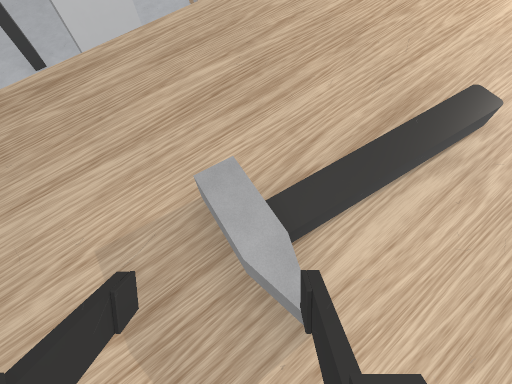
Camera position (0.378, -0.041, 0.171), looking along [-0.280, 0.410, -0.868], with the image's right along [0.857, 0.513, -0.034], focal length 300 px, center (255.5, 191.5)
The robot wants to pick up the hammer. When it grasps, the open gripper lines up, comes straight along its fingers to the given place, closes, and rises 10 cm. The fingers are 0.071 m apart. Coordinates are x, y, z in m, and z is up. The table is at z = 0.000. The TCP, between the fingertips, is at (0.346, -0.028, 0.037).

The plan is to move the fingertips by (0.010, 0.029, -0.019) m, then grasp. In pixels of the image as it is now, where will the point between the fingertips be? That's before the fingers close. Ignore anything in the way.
(270, 256)

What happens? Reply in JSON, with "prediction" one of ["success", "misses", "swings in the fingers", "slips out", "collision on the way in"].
{"prediction": "success"}

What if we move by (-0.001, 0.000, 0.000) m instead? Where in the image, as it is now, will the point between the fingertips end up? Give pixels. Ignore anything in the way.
(215, 287)

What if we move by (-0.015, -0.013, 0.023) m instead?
(154, 285)
